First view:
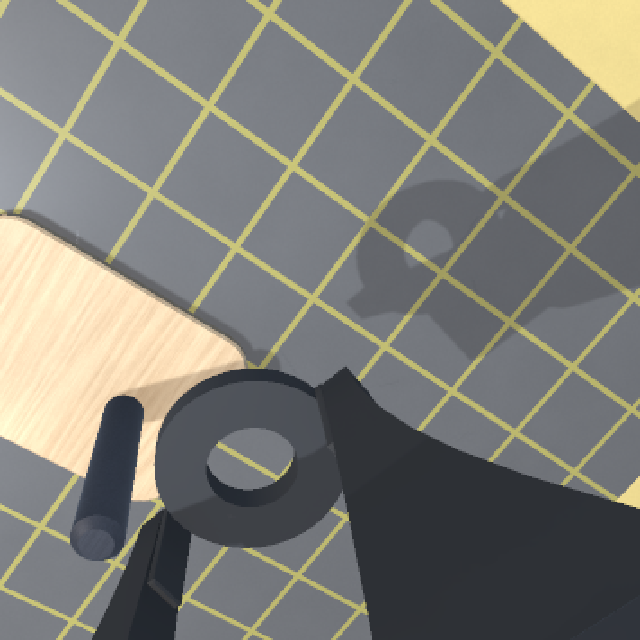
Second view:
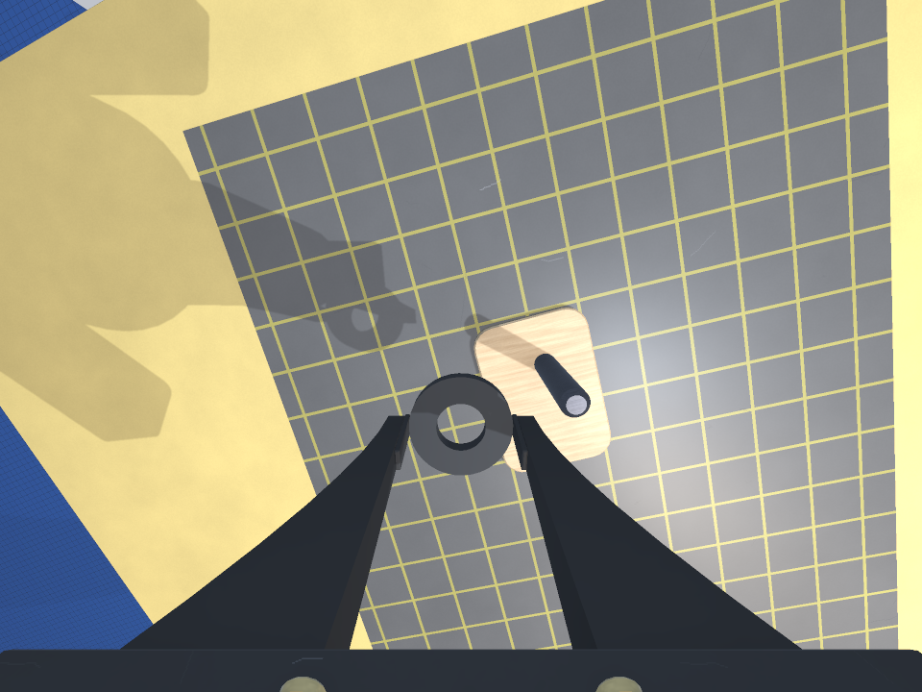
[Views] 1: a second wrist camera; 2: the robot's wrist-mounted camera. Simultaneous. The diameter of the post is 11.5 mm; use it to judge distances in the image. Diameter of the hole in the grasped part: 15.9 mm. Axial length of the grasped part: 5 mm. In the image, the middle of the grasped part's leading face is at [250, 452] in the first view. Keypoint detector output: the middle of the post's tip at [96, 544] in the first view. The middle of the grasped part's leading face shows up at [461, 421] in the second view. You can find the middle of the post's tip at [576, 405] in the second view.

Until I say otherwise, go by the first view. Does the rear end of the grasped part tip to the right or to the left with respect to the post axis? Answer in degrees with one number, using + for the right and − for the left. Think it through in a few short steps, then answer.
Leading end at [250, 452]
10 mm back along its center line: [254, 485]
If it were straight, that would be at [254, 483]
The difference has a component of 0.0 px to the left
At about 6.04 px/mm, that's 0.0 / 6.04 = 0.0 mm
Its rear end leans asin(0.0 / 10) = 0° that way
So: 0

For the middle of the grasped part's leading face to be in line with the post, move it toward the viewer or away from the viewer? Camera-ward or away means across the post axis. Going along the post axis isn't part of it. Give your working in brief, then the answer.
The first view: leading end at [250, 452], post at [96, 544]
The second view: leading end at [461, 421], post at [576, 405]
Let g be the gap along the axis, d the offset away from the first view's camera, and s the offset to the right in the first view
s ≈ 28.1 mm
In the first view it looks -19.1 mm out along the axis: 0.62 g + 0.78 d - 0.12 s = -19.1
In the second view it looks -33.5 mm across the axis (right is positive): 1.0 d - 0.1 s = -33.5
Solving: g = 13.2 mm, d = -30.7 mm
So: away
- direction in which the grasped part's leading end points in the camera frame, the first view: [-0.08, -0.35, 0.93]
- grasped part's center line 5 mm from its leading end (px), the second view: [460, 427]
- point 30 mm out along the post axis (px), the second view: [605, 443]
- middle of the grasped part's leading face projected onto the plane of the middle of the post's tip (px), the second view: [462, 406]
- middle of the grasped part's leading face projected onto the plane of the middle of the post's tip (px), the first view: [244, 417]
